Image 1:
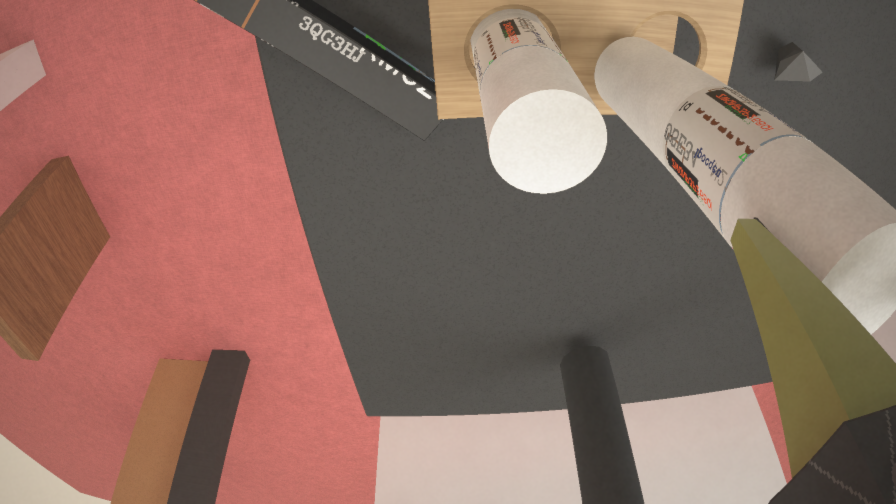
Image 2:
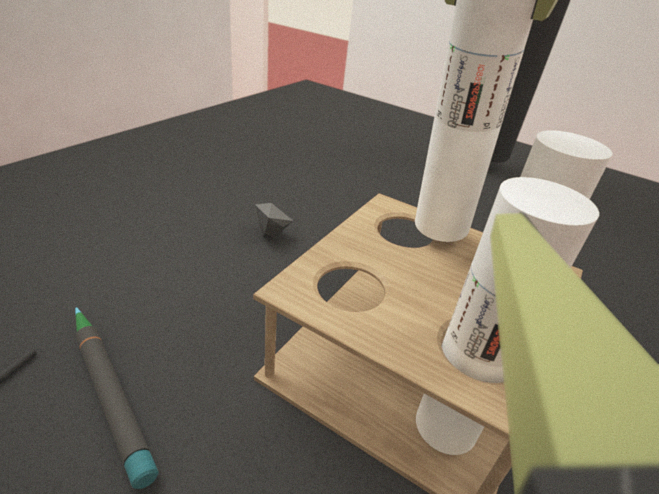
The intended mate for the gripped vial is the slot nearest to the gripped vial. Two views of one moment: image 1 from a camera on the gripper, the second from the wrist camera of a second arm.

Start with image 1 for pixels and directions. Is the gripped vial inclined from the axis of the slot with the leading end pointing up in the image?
No
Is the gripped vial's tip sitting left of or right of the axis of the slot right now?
Left
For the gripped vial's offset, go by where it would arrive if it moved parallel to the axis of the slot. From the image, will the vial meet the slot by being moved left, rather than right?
No
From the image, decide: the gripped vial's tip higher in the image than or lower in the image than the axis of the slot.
Lower
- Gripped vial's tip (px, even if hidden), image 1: (630, 74)
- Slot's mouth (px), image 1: (667, 54)
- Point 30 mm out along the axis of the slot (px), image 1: (702, 86)
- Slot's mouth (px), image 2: (405, 229)
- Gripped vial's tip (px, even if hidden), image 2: (441, 225)
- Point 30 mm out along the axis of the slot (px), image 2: (417, 180)
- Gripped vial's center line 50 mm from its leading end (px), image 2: (462, 140)
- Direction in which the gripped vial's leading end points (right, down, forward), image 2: [-0.02, 0.75, 0.66]
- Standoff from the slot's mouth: 6.4 mm
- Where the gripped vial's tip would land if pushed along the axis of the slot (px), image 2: (438, 235)
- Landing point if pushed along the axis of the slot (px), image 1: (624, 67)
